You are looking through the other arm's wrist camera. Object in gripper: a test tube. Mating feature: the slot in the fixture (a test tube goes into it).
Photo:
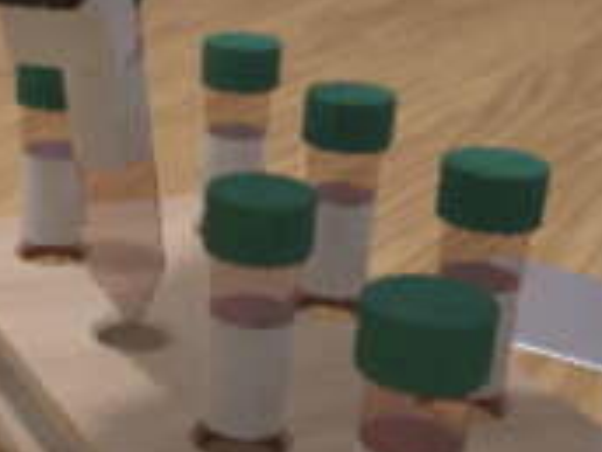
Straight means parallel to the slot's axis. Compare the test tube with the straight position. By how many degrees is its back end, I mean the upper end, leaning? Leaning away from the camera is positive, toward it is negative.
-16°

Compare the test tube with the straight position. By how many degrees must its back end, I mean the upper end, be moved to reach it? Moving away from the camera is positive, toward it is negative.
+16°

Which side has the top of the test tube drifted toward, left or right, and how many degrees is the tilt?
Left, 7°

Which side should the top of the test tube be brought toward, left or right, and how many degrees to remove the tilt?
Right, 7°

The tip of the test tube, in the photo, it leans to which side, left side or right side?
right
